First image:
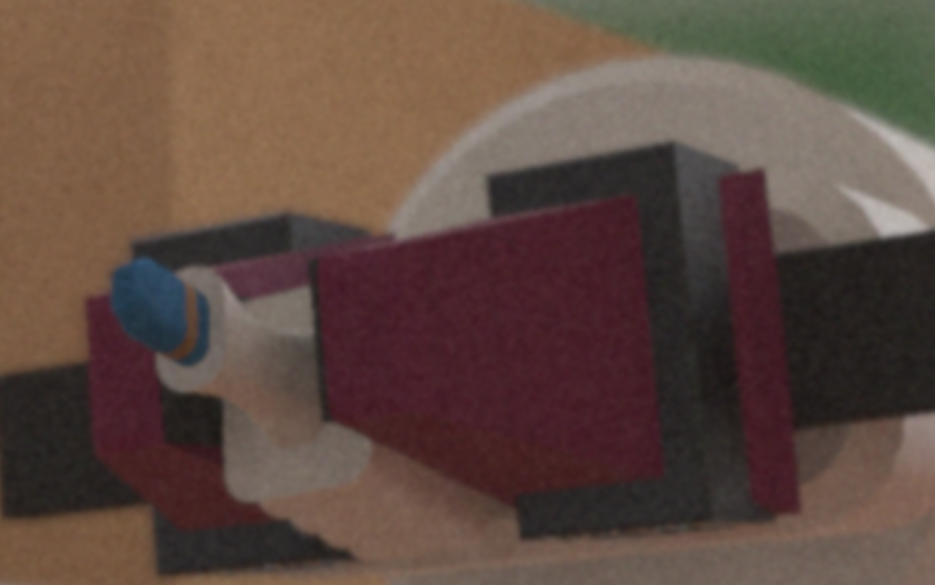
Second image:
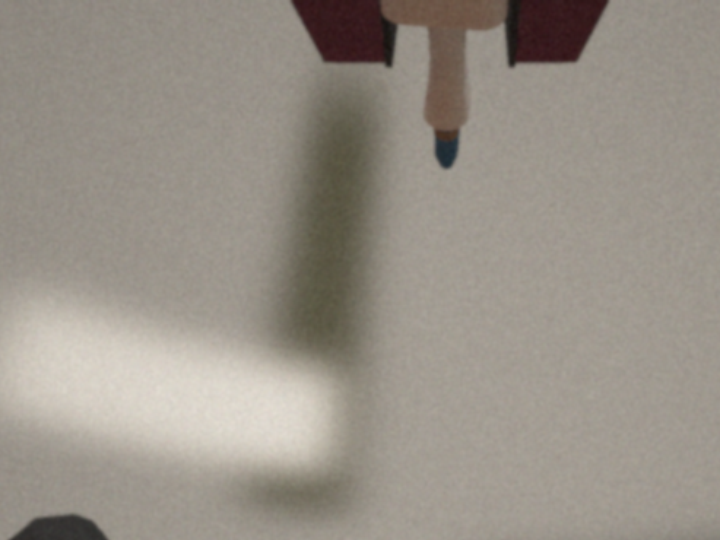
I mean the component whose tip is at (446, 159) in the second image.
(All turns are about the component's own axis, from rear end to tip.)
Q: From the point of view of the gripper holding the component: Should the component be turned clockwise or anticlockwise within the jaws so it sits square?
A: Anticlockwise

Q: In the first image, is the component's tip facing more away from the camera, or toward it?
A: Toward
